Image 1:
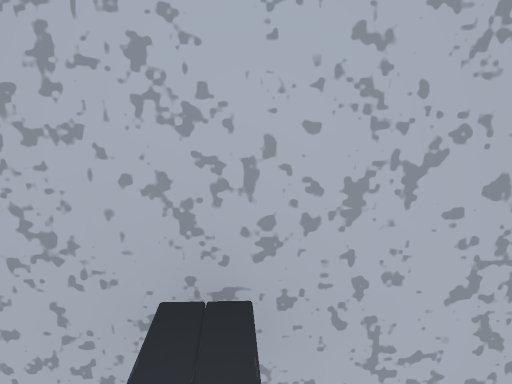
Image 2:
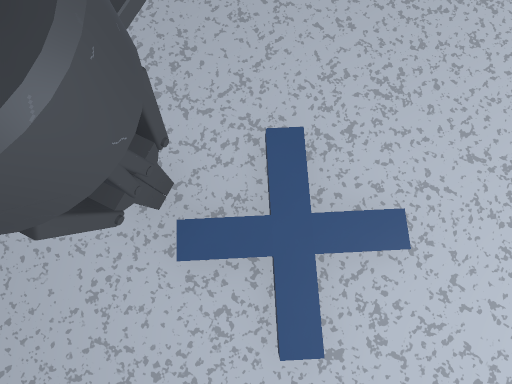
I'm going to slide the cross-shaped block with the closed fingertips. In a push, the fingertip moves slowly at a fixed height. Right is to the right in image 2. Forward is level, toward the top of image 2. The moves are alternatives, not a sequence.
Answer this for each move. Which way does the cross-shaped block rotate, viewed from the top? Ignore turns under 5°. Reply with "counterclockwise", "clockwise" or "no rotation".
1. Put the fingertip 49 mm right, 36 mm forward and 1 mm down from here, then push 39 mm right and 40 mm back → clockwise
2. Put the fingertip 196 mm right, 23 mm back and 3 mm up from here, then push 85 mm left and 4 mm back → no rotation
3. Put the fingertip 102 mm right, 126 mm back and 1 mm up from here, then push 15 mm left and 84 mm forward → no rotation
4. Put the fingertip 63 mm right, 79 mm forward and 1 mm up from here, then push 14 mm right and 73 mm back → no rotation
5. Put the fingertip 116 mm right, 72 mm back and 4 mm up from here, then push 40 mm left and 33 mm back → clockwise
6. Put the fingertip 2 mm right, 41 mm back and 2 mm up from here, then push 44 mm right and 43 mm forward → clockwise
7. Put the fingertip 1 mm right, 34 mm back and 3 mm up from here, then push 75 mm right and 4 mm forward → no rotation
